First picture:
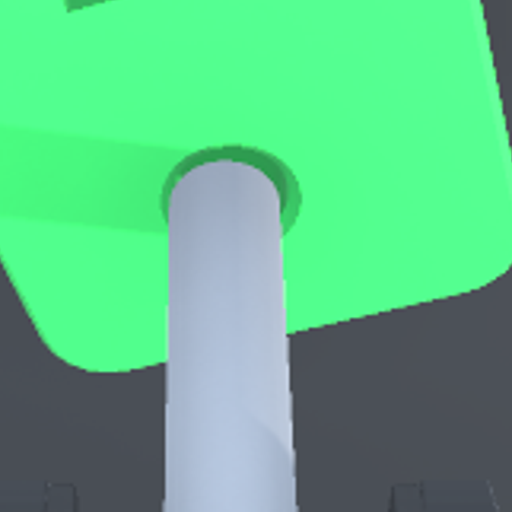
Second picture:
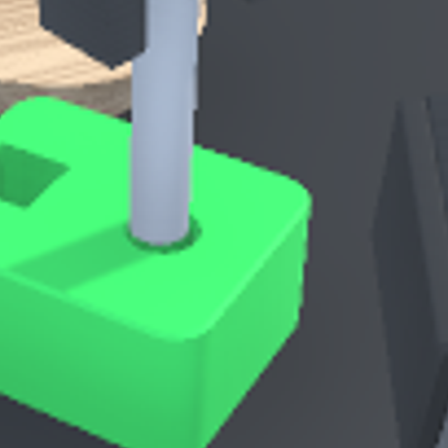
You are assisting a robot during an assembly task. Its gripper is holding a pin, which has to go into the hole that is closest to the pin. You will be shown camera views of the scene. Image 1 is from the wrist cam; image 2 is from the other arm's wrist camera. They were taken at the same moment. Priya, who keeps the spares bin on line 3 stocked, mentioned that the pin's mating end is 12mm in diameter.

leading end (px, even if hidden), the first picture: [224, 200]
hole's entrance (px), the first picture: [231, 201]
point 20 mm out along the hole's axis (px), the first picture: [234, 326]
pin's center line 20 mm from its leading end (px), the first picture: [226, 324]
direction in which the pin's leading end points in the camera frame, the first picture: [0.00, -0.75, 0.66]
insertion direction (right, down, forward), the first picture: [0.00, -0.75, 0.66]
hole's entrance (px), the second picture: [162, 229]
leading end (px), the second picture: [158, 229]
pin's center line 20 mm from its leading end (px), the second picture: [161, 147]
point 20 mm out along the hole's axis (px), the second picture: [165, 147]
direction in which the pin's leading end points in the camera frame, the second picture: [-0.01, 0.83, 0.56]
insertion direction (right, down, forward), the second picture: [-0.01, 0.83, 0.56]
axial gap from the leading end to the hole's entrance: 0.1 mm
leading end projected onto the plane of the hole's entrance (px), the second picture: [158, 230]
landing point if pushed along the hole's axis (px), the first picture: [224, 199]

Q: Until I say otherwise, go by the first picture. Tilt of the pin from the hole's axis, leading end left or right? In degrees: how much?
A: 0°

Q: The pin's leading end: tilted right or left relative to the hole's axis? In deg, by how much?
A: 0°
